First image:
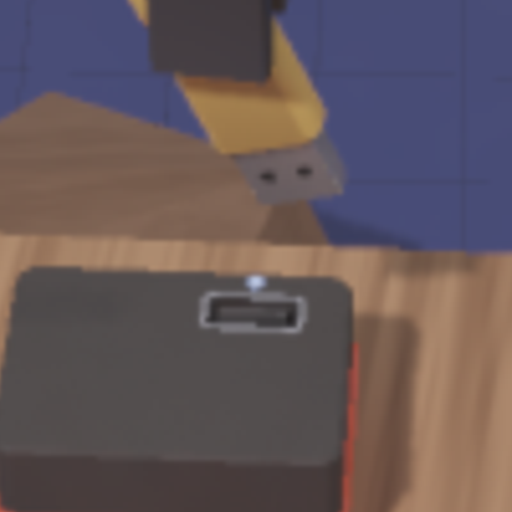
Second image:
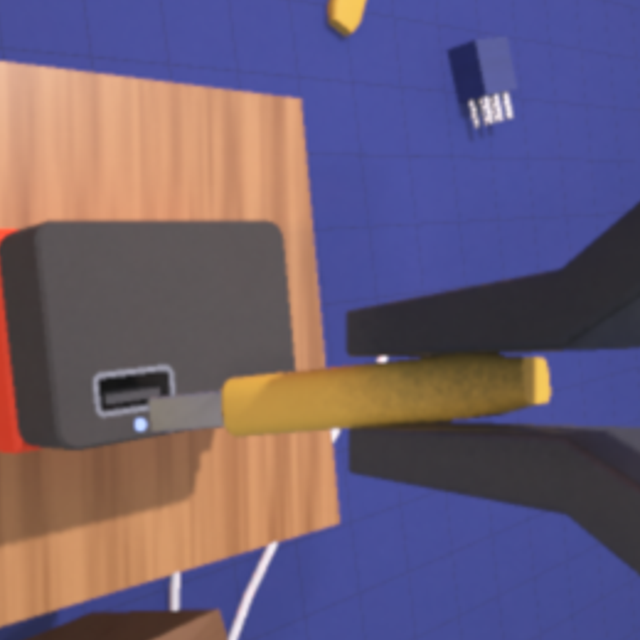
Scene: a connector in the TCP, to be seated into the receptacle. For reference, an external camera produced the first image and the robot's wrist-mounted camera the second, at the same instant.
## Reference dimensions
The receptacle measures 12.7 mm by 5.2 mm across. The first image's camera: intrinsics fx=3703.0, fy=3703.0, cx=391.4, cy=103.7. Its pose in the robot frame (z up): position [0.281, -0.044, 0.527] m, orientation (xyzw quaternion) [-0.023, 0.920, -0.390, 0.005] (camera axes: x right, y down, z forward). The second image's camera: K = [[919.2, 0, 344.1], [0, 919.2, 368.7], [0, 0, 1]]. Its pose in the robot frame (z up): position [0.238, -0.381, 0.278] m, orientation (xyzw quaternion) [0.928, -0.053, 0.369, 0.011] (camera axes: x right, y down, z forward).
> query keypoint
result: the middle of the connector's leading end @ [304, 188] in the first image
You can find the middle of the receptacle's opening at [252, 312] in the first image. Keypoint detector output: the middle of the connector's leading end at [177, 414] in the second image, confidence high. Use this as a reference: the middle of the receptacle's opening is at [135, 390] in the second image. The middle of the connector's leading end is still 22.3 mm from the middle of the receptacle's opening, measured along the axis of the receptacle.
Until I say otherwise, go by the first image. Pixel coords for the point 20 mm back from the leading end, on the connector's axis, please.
[248, 90]
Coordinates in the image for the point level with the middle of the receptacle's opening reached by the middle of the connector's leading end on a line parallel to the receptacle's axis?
[305, 302]
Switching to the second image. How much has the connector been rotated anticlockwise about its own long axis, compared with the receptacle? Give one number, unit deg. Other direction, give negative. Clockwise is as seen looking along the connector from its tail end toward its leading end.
-5
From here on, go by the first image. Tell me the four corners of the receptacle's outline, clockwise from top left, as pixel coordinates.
[208, 296], [299, 300], [297, 328], [205, 324]
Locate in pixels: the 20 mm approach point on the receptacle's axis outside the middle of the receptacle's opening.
[250, 211]
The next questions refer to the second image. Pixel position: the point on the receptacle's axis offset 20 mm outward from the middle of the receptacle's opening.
[209, 390]
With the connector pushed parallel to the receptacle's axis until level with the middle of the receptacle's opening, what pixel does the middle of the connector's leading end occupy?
[95, 411]
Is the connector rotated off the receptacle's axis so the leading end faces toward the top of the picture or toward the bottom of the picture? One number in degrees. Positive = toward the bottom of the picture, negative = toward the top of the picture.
5
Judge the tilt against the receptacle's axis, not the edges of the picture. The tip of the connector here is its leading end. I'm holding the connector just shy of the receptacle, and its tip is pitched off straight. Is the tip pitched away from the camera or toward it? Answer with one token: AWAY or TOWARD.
TOWARD
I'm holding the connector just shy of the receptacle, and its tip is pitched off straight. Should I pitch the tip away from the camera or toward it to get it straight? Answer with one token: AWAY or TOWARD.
AWAY
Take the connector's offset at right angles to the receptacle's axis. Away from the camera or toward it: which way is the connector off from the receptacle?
toward
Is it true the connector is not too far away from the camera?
Yes
